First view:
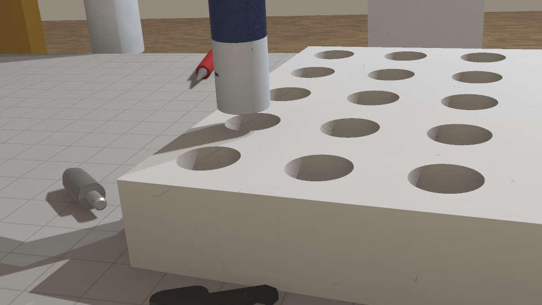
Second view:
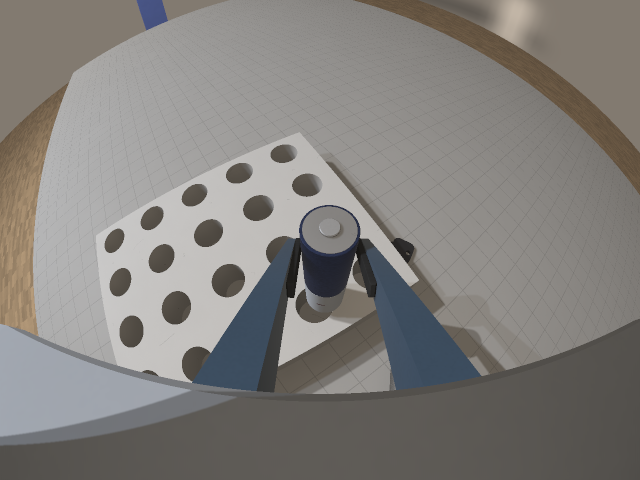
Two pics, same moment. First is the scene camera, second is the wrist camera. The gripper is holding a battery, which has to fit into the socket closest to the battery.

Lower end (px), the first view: (243, 106)
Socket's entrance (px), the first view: (252, 121)
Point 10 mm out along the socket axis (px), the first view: (250, 97)
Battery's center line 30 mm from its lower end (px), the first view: (238, 30)
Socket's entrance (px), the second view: (314, 304)
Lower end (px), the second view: (324, 295)
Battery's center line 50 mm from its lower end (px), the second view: (327, 255)
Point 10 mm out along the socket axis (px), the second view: (314, 299)
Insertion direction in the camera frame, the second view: [0.00, 0.47, 0.88]
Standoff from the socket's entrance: 8.5 mm
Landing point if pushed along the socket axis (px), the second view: (324, 299)
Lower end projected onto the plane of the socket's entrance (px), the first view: (245, 126)

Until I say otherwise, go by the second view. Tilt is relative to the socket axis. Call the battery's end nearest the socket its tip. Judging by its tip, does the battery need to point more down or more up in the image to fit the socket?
up

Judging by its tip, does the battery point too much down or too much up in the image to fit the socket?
down

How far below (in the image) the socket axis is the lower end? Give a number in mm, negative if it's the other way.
-3.2

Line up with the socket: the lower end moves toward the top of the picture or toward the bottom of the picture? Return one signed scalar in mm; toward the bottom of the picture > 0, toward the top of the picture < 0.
3.2

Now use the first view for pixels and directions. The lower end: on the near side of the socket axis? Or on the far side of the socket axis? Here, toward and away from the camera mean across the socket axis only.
Near side

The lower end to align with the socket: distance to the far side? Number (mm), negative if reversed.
6.0
